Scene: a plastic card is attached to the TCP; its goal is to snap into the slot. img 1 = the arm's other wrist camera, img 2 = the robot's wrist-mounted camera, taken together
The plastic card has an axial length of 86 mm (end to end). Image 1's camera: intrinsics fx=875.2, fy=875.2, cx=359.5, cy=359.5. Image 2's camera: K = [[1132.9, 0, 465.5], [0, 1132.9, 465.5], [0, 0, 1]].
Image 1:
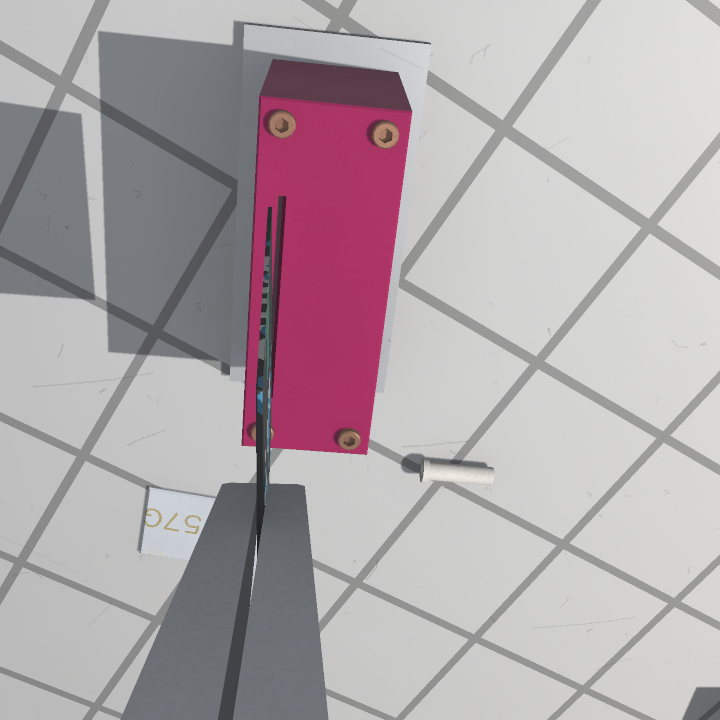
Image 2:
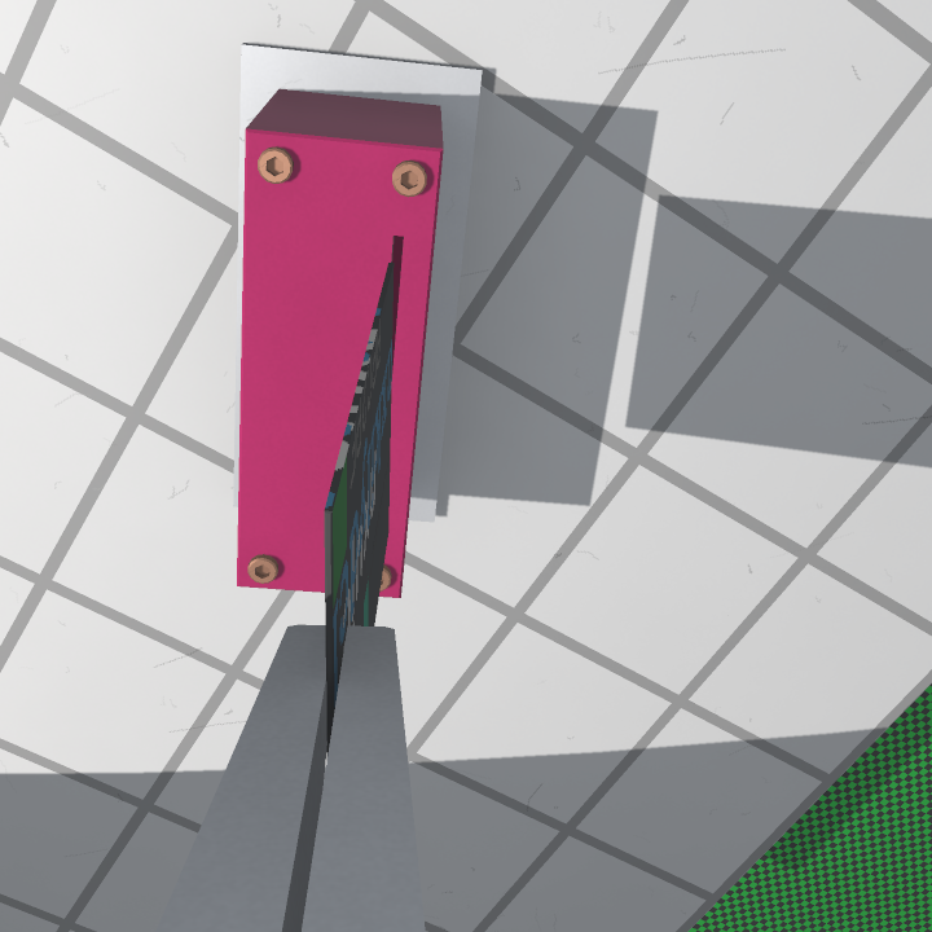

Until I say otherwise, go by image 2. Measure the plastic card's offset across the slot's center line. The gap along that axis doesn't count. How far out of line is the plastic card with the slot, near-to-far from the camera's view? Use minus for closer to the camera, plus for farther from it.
+1.1 mm
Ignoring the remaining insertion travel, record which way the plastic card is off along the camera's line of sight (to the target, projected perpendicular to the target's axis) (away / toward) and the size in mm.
Away, 1.1 mm
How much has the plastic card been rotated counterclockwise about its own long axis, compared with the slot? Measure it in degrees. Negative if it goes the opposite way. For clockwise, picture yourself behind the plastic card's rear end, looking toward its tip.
3.3
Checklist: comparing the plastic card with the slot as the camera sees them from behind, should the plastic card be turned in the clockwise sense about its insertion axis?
Yes
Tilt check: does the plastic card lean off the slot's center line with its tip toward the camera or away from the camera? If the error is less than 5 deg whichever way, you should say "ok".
ok
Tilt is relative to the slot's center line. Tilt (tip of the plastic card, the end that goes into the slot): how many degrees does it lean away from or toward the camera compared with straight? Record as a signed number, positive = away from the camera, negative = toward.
-1.8°
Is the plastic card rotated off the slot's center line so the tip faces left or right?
right
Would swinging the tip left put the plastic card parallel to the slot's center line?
yes
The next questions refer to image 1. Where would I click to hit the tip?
(269, 317)
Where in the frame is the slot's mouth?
(275, 302)
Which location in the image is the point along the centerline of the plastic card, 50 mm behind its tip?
(265, 425)
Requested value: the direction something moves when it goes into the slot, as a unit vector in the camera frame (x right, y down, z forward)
[-0.03, -0.47, 0.88]
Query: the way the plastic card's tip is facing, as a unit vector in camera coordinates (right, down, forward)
[-0.07, -0.45, 0.89]
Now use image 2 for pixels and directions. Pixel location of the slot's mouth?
(387, 377)
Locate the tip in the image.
(388, 405)
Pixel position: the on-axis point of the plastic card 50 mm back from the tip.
(361, 549)
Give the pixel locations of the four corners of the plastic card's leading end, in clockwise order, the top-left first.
(388, 269), (393, 270), (389, 525), (384, 525)
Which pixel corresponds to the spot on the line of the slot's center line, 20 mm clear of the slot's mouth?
(383, 419)
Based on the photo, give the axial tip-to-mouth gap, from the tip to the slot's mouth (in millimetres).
10.9 mm
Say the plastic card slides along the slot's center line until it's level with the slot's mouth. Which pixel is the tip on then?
(390, 382)
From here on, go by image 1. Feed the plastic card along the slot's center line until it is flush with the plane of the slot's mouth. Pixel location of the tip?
(272, 298)
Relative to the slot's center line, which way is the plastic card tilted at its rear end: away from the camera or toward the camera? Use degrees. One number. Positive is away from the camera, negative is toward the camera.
-1.9
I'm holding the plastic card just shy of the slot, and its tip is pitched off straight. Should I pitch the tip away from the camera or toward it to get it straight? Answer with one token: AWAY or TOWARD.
TOWARD
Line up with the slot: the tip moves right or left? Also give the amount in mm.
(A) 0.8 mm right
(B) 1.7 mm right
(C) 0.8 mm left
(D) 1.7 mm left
A
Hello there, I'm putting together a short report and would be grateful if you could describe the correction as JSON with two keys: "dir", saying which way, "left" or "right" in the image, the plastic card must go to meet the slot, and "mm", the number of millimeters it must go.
{"dir": "right", "mm": 0.8}
